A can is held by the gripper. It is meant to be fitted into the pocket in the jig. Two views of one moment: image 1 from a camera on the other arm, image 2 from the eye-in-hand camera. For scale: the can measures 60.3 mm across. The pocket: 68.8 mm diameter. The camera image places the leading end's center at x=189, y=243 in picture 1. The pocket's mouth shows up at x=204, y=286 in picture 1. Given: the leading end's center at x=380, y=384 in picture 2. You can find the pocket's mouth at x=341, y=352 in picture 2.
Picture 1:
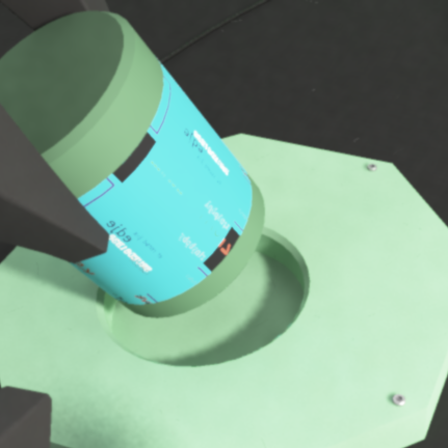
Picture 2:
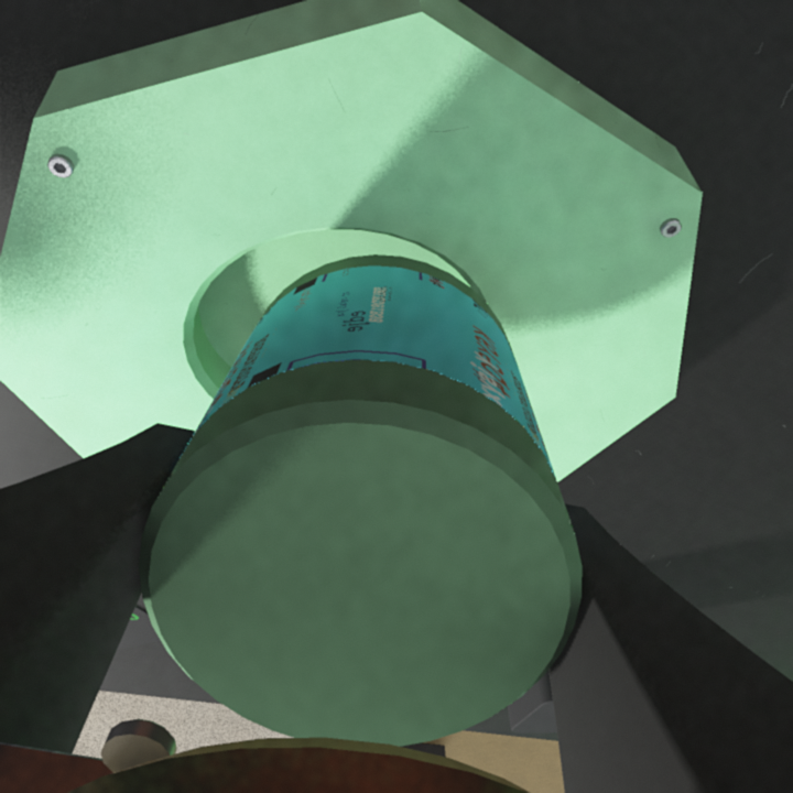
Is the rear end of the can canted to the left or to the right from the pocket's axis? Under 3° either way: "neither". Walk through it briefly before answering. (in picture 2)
Leading end at x=380, y=384
50 mm back along its center line: x=367, y=516
If it were straight, that would be at x=394, y=596
The difference has a component of 24.9 px to the left
At about 5.88 px/mm, that's 24.9 / 5.88 = 4.2 mm
Its rear end leans asin(4.2 / 50) = 5° that way, so its leading end points to the right
=> left
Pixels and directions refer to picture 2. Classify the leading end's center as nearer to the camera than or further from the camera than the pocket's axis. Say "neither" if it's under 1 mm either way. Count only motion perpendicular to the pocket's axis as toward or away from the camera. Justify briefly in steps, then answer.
Picture 2: leading end at x=380, y=384, pocket at x=341, y=352
Picture 1: leading end at x=189, y=243, pocket at x=204, y=286
Let g be the gap along the axis, d the offset away from picture 2's camera, and s the offset to the right in picture 2
s ≈ 8.6 mm
In picture 2 it looks 7.2 mm out along the axis: 0.73 g + 0.68 d - 0.02 s = 7.2
In picture 1 it looks -1.4 mm across the axis (right is positive): 1.0 d + 0.07 s = -1.4
Solving: g = 12.0 mm, d = -2.0 mm
=> nearer
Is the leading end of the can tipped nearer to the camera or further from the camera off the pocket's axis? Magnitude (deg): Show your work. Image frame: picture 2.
If it were straight, the can would be seen about 50° from end-on
It's seen about 25° from end-on
Its rear end leans 50 - 25 = 25° nearer to the camera, so its leading end points further from the camera
=> 25° further
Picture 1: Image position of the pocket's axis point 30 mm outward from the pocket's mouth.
x=188, y=216
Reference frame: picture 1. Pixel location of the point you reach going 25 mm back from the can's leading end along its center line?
x=143, y=197
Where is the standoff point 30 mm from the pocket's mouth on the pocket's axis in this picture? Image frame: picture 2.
x=343, y=457
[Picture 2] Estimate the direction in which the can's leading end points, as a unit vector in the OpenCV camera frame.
[0.02, -0.44, 0.90]
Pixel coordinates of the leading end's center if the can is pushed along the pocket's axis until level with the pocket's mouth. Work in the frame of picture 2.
x=377, y=345
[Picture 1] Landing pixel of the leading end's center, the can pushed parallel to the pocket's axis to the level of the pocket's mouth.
x=196, y=270
